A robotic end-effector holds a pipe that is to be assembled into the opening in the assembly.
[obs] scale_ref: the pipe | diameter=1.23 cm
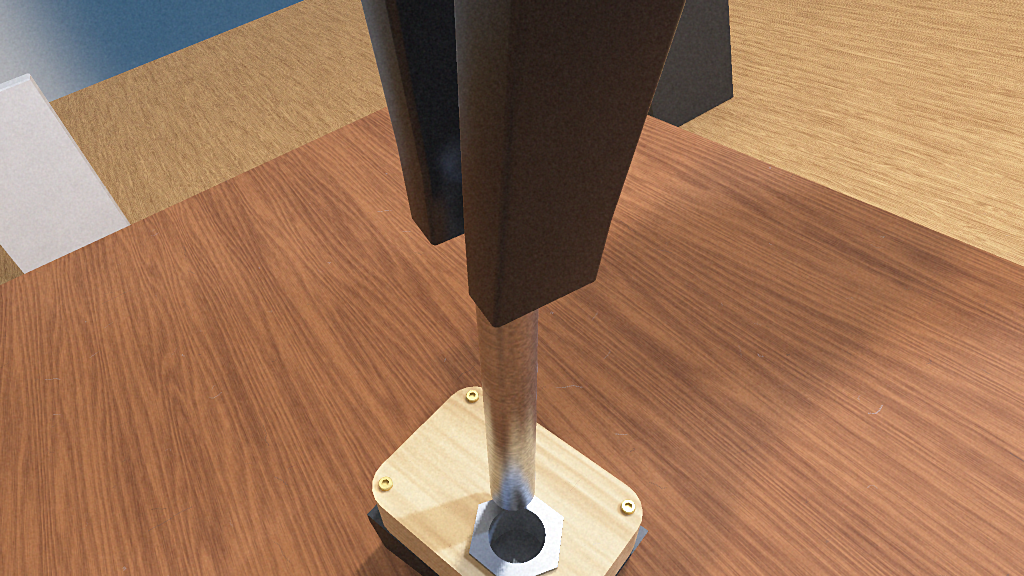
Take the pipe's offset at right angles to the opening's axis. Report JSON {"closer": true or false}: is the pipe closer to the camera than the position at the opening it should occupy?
{"closer": false}

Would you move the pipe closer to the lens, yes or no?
Yes

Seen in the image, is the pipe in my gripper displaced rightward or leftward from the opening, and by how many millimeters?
Leftward, 1.0 mm

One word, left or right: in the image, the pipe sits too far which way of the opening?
left
